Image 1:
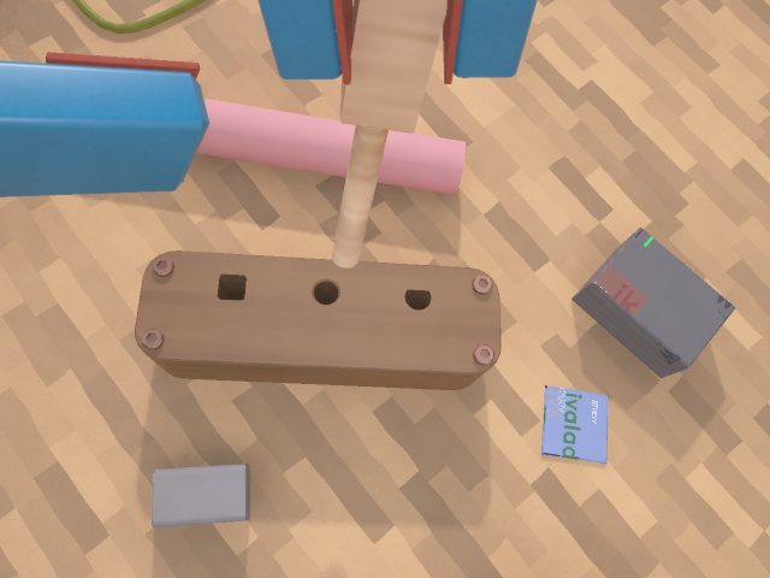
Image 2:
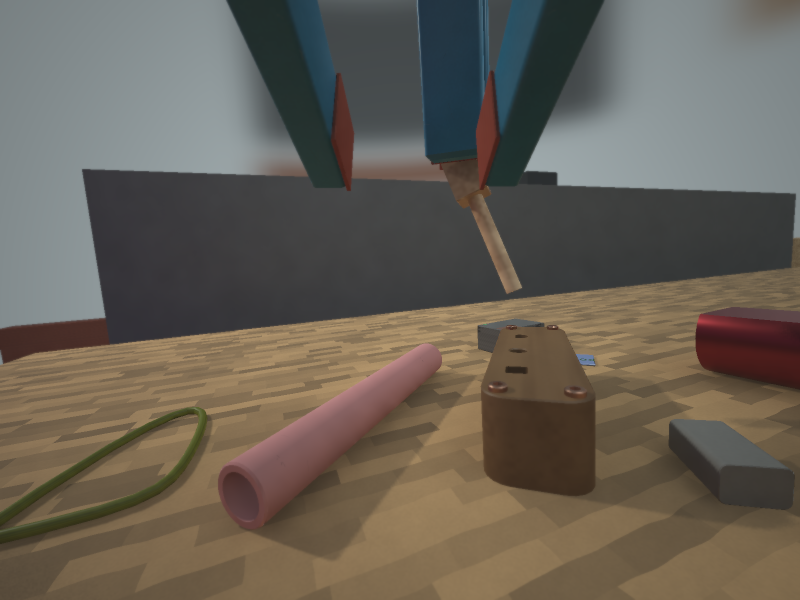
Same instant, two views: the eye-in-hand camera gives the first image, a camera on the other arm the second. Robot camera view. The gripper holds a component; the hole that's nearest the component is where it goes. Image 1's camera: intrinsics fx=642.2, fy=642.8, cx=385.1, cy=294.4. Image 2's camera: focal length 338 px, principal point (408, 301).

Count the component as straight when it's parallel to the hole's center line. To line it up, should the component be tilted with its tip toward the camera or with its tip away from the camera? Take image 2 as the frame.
Tilt it 6° with its tip away from the camera.
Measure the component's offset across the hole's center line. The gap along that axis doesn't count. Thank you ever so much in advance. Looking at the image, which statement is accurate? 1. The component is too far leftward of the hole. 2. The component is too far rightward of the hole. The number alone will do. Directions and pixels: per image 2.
1
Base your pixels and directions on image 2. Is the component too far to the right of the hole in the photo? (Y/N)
N
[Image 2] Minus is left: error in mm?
-1.0 mm
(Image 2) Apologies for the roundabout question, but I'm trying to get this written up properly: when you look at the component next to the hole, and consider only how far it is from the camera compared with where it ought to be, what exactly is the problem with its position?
It's too far from the camera
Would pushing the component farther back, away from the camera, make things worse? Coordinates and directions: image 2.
Yes
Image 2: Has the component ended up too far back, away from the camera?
Yes
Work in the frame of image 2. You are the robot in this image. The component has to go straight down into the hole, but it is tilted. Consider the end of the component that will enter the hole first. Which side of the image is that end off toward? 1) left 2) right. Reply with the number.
2
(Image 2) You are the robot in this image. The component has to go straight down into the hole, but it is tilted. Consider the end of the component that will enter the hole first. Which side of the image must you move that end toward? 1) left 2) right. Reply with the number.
1
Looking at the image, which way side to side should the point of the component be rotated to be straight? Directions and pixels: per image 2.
Left
